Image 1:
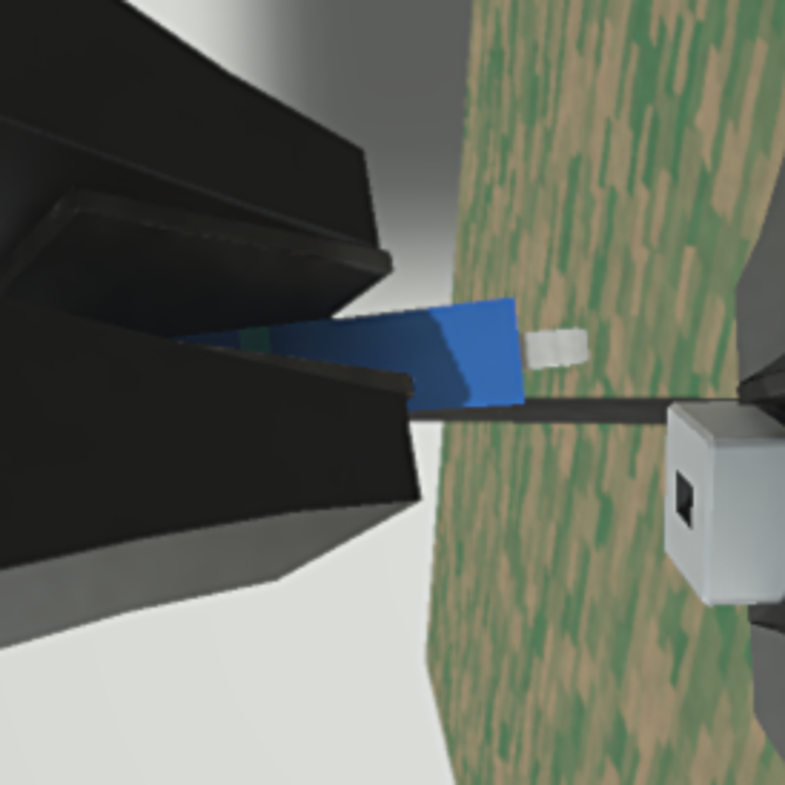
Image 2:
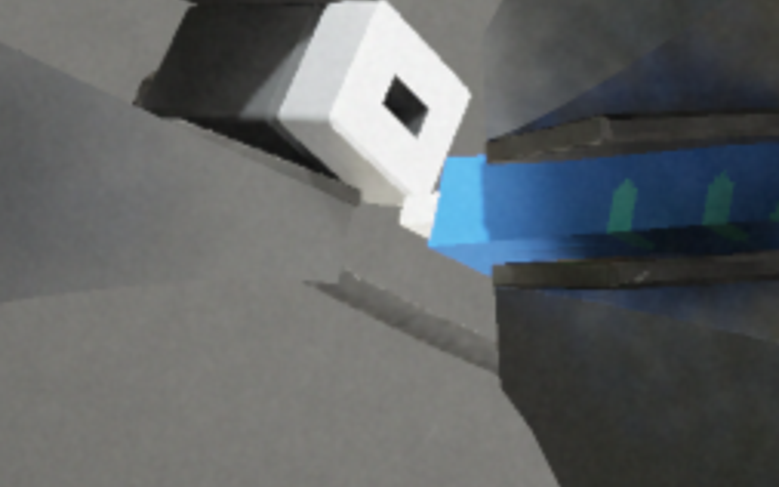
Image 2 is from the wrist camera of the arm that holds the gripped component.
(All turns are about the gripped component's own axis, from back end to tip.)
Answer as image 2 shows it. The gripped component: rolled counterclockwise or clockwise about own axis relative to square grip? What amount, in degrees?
Clockwise, 21°

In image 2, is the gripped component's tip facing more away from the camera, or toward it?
Away

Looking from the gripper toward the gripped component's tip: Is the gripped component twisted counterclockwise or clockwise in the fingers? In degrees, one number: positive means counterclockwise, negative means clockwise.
-21

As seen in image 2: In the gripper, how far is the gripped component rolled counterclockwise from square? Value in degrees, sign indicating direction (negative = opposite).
-21
